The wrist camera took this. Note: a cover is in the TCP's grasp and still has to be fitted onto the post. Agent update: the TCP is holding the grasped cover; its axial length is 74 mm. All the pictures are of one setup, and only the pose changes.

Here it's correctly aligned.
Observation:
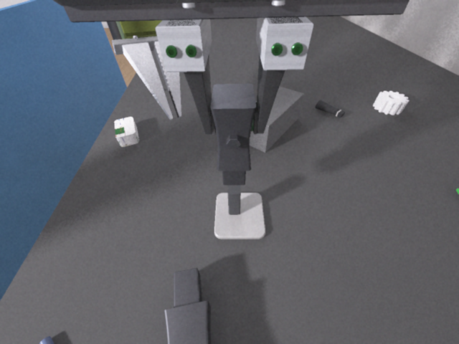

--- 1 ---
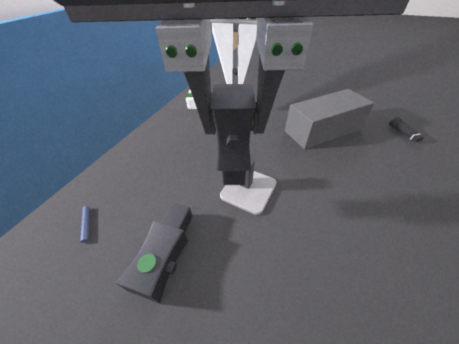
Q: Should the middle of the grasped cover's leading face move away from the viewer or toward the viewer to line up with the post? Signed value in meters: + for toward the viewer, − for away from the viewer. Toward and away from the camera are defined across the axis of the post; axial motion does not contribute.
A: -0.0314
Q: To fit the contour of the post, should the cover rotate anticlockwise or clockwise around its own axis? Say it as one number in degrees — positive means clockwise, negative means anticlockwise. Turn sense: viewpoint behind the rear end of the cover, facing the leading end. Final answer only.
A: 27.9
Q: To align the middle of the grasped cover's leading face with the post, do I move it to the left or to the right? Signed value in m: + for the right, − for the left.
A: 0.0119
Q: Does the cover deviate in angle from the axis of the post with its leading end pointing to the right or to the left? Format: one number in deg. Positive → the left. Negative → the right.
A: 0.0
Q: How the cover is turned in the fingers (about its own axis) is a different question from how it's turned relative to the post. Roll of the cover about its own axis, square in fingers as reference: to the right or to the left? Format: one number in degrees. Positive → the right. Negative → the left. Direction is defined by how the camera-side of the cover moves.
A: 0.0

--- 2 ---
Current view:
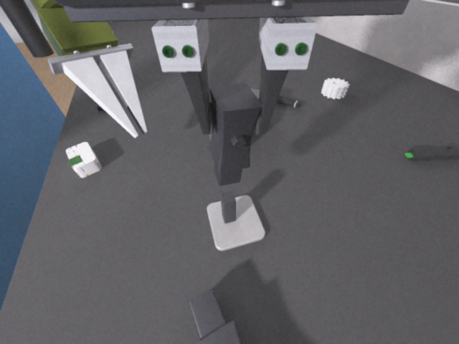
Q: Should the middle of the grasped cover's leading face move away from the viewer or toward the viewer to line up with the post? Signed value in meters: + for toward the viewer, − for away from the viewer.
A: 0.0091
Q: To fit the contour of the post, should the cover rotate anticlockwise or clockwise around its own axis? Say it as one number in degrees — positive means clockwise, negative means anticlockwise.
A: 1.6
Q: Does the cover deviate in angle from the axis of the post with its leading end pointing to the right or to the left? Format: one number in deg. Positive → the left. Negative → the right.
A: 5.4
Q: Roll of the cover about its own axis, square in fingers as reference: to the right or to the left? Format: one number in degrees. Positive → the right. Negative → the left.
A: 17.7

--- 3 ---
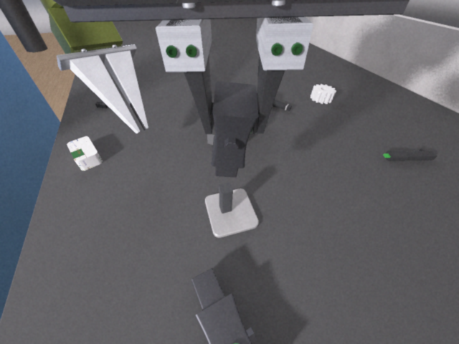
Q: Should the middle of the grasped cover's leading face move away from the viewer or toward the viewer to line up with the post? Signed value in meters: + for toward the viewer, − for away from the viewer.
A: -0.0001
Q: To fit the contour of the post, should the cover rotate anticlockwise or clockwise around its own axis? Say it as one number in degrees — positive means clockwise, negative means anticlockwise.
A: -17.3
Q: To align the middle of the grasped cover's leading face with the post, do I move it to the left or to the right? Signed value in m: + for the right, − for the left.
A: 0.0001
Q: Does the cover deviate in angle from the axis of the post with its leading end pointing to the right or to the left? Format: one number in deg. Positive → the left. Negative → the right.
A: 3.7
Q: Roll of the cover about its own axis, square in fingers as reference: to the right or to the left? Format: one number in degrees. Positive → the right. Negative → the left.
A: -0.9

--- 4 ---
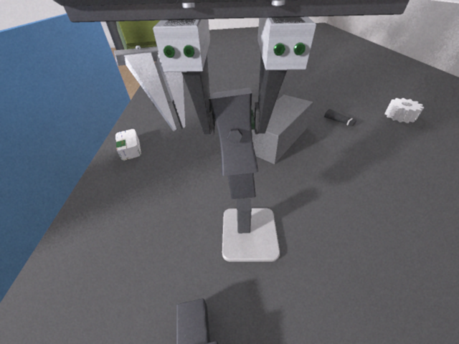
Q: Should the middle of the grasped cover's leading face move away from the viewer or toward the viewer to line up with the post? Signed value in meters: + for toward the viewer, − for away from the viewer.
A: 0.0026
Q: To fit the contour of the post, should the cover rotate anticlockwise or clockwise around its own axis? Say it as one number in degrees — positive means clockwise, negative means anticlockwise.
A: 0.0
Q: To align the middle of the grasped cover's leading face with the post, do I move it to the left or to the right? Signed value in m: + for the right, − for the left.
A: 0.0006
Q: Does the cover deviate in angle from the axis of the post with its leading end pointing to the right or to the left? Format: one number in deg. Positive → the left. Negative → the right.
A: -6.3
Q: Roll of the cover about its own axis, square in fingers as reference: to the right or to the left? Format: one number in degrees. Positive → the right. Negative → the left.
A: -1.2

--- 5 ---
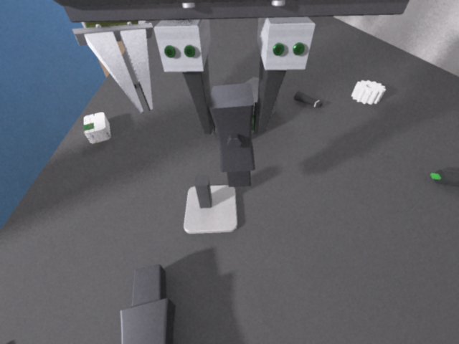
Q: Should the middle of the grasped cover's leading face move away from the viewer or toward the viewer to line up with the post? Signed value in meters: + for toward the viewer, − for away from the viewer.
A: -0.0049
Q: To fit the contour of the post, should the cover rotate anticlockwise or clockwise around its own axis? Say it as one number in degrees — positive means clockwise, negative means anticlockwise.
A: -2.9
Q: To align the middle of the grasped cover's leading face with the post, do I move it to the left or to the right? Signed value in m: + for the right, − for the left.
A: -0.0322
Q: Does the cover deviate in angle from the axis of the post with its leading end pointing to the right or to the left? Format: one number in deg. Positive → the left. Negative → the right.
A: -4.0
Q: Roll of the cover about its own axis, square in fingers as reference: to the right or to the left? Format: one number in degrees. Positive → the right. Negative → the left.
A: -0.3

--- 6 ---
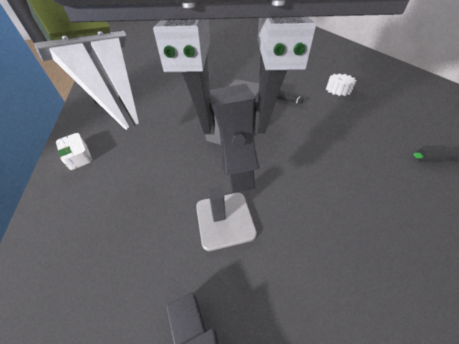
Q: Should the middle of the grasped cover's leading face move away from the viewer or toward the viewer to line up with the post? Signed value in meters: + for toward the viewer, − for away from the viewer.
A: 0.0054
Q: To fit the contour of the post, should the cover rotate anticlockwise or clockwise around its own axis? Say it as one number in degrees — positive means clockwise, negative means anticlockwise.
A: -5.0
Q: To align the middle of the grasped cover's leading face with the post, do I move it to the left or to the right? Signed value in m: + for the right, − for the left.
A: -0.0217
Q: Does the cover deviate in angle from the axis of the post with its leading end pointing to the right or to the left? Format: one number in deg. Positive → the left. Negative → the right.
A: -6.0
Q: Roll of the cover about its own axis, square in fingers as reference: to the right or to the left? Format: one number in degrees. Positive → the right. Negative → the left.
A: 8.4

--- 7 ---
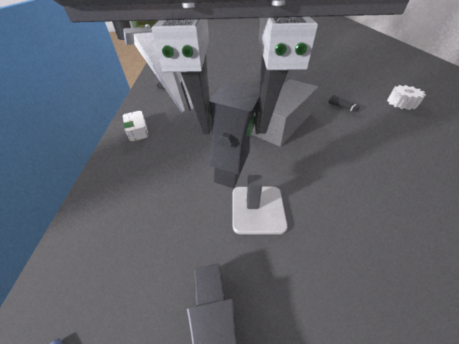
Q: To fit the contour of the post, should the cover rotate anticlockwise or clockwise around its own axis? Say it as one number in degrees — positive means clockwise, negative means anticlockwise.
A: -18.0
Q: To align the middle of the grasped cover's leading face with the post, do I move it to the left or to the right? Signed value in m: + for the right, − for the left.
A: 0.0238
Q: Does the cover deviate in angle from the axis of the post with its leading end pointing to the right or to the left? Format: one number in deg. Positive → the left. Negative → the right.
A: 6.3
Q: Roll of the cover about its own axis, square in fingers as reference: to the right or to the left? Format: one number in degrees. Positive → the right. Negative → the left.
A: -18.0
